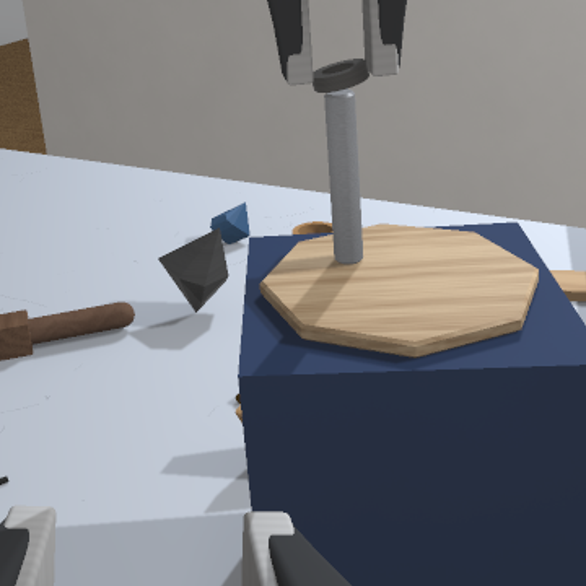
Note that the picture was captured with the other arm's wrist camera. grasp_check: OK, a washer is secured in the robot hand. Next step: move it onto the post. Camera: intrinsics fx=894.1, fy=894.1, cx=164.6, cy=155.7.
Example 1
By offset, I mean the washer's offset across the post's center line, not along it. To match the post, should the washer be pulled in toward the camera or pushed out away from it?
Pushed out
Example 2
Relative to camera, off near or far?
Near
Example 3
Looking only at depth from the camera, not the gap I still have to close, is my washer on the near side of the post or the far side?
It's on the near side.
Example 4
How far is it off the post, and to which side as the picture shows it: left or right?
0.9 mm to the right
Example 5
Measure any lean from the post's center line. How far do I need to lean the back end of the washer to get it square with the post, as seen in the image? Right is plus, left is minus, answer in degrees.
11°
